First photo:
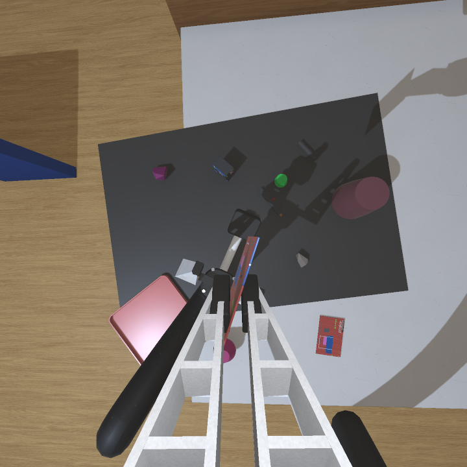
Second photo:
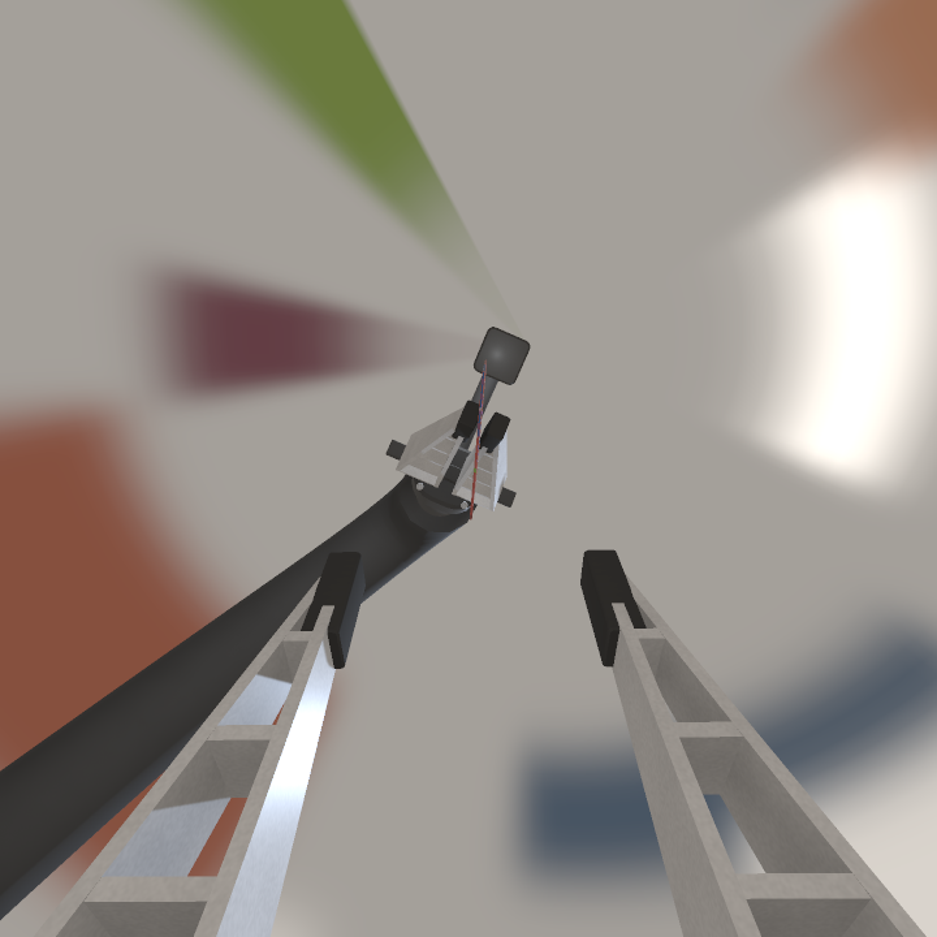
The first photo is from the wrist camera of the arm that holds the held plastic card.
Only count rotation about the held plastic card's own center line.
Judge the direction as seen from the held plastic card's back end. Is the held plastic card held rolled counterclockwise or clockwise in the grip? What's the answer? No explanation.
clockwise

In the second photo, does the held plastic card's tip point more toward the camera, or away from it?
toward

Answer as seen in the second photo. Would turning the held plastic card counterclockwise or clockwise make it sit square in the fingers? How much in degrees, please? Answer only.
clockwise, 19°

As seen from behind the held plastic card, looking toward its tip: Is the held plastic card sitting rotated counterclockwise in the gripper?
no

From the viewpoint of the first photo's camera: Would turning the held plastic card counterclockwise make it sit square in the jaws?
yes
